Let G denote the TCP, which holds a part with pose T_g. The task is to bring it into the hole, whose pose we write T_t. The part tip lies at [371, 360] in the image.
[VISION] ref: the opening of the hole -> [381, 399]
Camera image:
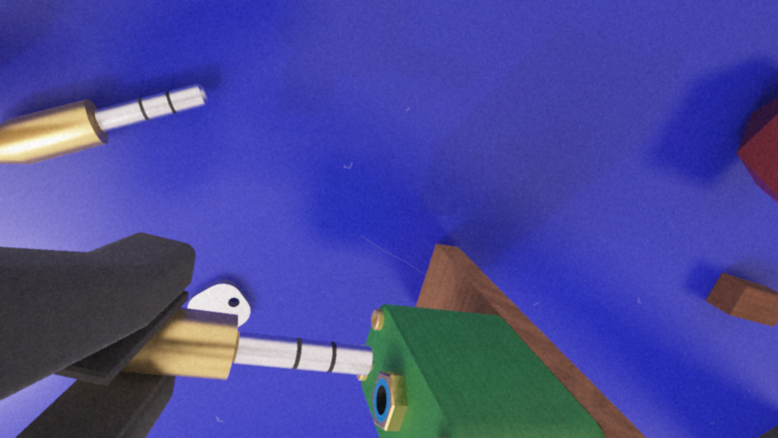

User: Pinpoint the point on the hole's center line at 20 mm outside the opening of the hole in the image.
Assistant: [297, 397]

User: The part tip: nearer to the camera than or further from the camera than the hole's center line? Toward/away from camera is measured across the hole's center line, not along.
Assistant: Nearer

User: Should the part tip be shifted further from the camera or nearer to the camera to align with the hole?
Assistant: Further

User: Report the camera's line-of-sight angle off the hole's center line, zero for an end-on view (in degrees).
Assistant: 68°

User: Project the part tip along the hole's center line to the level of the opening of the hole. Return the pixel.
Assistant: [396, 362]

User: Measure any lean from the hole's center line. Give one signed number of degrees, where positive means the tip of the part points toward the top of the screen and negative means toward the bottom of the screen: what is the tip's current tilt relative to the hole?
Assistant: -2

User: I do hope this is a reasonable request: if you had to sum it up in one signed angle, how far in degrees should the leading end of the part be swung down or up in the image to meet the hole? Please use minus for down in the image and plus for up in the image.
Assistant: +2°

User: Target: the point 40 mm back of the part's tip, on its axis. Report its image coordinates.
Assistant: [178, 341]

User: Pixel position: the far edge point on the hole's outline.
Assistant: [376, 399]

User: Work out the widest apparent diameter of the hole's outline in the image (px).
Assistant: 30 px

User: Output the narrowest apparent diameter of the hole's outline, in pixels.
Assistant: 11 px

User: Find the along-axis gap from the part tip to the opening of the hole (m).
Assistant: 0.0062 m

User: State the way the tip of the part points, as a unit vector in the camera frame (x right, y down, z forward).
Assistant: [0.92, 0.20, 0.35]
